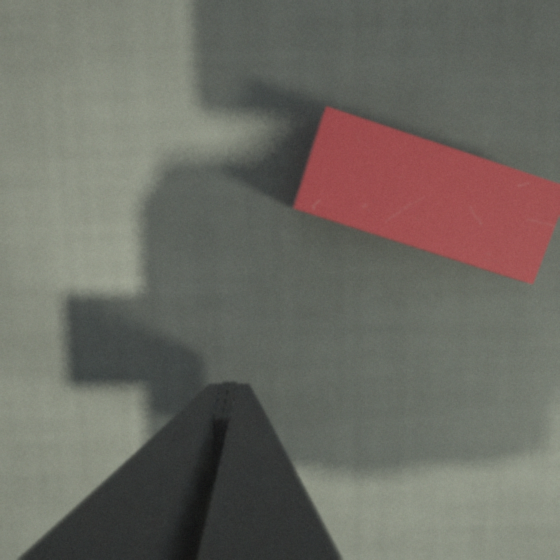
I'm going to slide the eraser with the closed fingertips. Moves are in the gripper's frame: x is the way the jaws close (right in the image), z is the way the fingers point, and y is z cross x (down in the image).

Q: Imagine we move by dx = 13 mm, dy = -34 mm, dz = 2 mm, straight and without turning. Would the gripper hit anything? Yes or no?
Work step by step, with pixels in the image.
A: Path of the gripper's tip: [230, 413] to [284, 276]
Height above the table: 7 mm to 6 mm
Nothing is in the way.
Answer: No

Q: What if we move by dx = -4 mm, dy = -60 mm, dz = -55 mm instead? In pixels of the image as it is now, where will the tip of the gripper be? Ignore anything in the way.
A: [151, 135]
